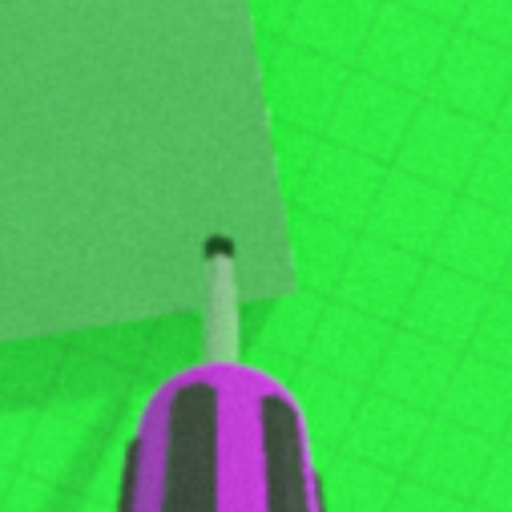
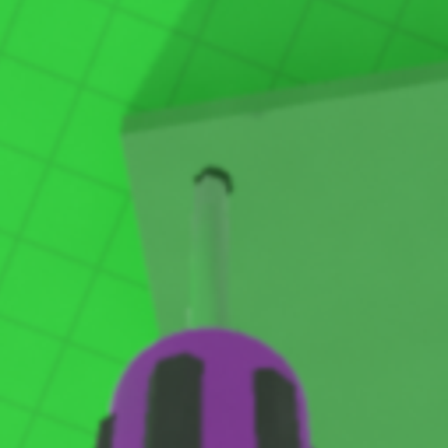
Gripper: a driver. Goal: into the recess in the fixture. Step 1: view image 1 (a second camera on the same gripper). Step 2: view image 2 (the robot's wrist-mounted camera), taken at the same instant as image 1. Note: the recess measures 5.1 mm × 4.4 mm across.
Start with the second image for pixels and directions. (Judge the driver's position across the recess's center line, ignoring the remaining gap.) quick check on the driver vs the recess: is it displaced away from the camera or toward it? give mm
toward the camera, 0.9 mm

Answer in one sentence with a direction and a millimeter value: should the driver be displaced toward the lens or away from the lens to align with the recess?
It should be displaced 0.9 mm away from the lens.

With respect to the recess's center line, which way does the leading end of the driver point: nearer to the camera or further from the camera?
nearer

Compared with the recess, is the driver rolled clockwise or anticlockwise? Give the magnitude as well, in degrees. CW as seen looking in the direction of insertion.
anticlockwise, 2 deg

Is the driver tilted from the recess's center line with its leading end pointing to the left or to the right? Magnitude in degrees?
right, 1 deg

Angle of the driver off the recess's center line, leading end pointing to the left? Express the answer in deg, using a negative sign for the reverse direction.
-1
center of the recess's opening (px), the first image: [217, 250]
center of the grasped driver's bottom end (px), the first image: [220, 268]
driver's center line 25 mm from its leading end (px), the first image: [220, 326]
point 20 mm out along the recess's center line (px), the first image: [216, 298]
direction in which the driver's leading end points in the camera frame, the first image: [-0.01, -0.25, 0.97]
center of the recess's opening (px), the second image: [213, 184]
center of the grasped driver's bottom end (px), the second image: [210, 190]
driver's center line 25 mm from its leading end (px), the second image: [210, 266]
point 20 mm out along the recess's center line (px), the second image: [215, 237]
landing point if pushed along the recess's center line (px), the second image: [210, 178]
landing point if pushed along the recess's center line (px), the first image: [220, 256]
